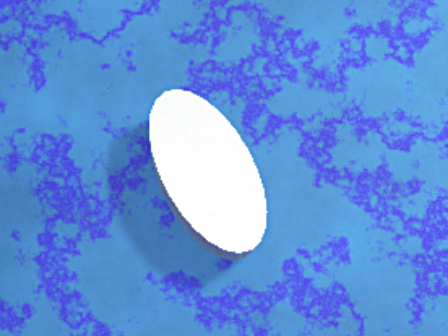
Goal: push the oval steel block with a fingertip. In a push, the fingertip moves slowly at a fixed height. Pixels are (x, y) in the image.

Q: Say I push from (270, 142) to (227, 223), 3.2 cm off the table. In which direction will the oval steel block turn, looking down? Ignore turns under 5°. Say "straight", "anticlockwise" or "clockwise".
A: clockwise
